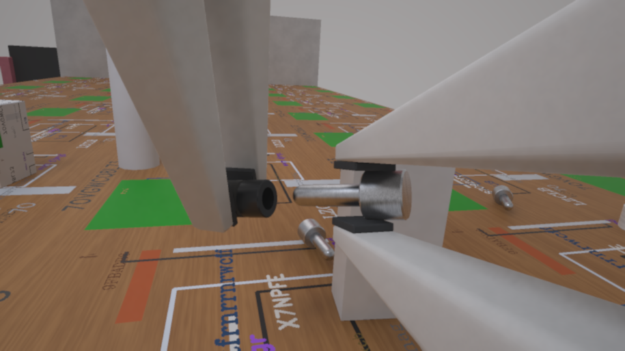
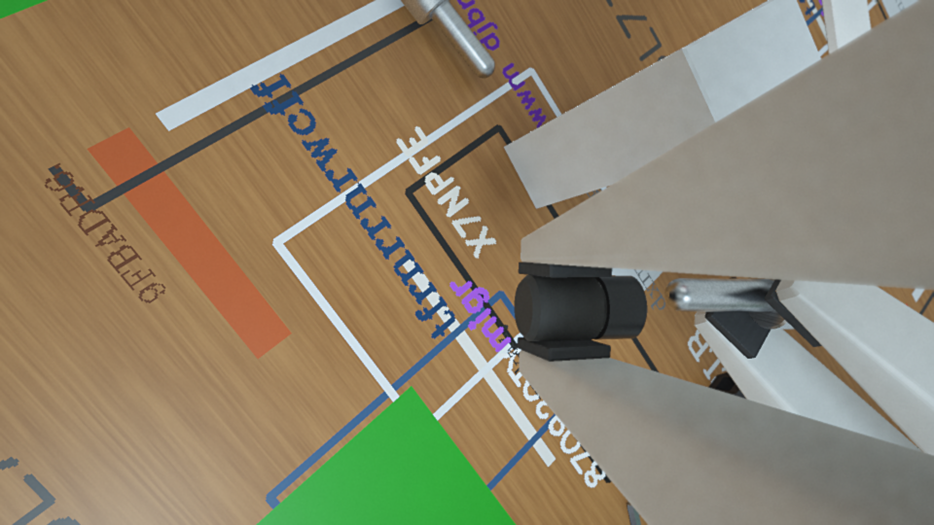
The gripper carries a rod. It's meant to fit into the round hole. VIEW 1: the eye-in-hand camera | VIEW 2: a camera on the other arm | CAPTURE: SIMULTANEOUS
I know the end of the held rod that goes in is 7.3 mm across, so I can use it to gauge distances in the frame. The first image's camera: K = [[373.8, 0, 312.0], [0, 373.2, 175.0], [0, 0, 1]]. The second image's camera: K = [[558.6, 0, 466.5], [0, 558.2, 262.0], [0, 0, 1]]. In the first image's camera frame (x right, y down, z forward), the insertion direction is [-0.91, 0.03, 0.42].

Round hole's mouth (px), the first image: (268, 198)
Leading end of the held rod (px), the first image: (293, 195)
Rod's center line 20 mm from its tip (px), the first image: (349, 195)
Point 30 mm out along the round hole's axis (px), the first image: (351, 198)
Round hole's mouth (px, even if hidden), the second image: (630, 307)
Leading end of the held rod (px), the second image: (667, 294)
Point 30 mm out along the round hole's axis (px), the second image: (751, 306)
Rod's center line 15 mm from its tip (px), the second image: (727, 294)
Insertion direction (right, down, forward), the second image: [-0.97, -0.01, -0.24]
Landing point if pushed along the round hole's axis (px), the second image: (630, 294)
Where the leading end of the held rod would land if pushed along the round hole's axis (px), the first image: (271, 195)

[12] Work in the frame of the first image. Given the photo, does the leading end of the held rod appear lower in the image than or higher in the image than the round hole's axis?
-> Higher

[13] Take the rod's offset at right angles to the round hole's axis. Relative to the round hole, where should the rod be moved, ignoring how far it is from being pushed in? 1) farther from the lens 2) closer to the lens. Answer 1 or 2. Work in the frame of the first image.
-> 2

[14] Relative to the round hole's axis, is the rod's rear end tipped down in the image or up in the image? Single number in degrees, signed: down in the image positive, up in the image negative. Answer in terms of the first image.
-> 0
